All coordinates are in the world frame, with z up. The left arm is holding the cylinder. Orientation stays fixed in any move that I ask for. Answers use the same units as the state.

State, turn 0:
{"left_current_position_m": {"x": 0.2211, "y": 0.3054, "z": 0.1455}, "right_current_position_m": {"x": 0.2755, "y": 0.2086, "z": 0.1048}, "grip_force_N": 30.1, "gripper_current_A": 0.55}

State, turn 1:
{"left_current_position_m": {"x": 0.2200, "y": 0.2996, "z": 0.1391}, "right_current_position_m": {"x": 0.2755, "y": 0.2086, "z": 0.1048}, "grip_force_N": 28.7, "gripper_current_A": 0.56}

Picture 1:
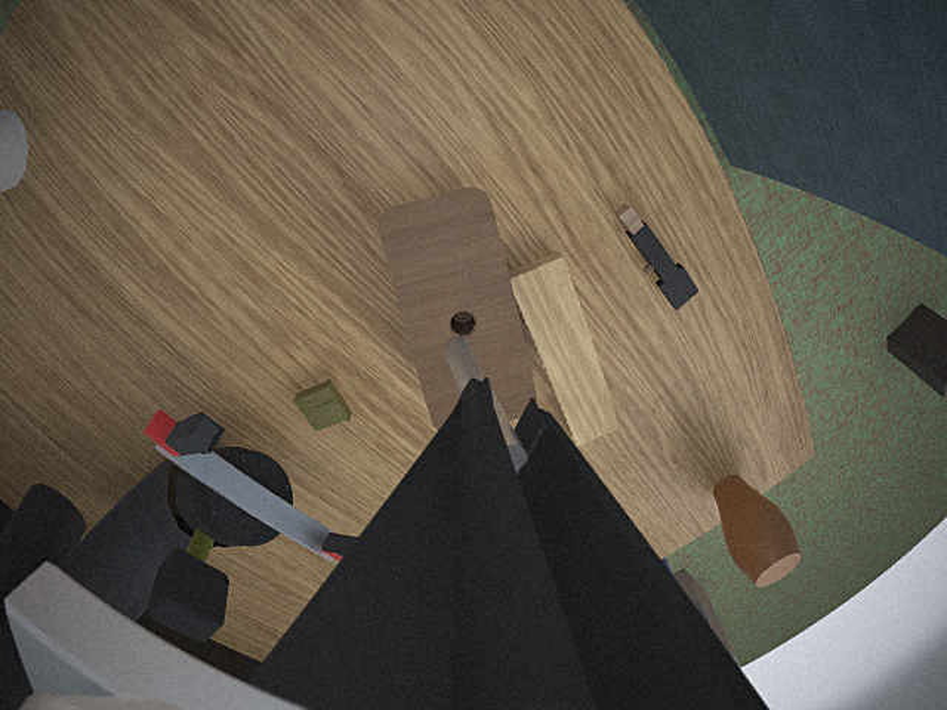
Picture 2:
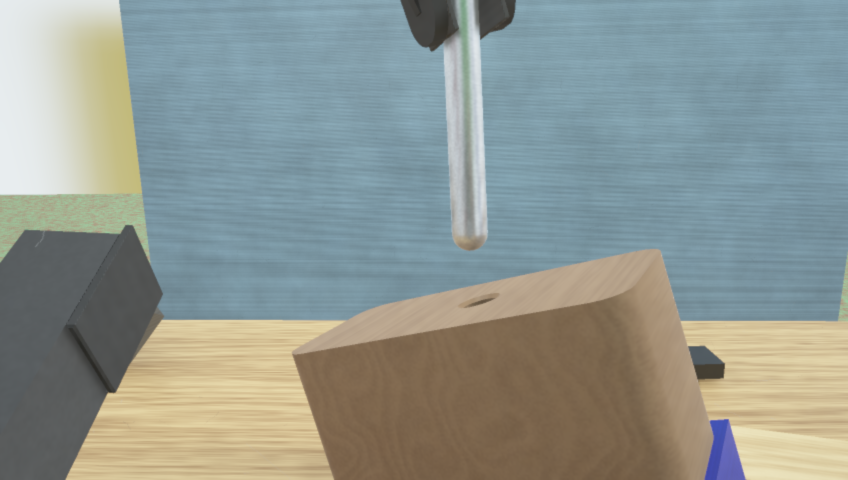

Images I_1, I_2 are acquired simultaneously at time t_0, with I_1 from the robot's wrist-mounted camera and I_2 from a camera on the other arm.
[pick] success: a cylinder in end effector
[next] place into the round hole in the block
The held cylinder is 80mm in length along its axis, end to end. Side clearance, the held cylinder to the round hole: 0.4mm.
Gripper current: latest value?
0.56 A

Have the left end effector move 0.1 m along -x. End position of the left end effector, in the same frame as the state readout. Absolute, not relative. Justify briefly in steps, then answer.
Now at {"x": 0.2200, "y": 0.2996, "z": 0.1391}
Move by {"x": -0.1000, "y": 0.0000, "z": 0.0000}
x: 0.2200 - 0.1000 = 0.1200
y: 0.2996 + 0.0000 = 0.2996
z: 0.1391 + 0.0000 = 0.1391
Final answer: {"x": 0.1200, "y": 0.2996, "z": 0.1391}
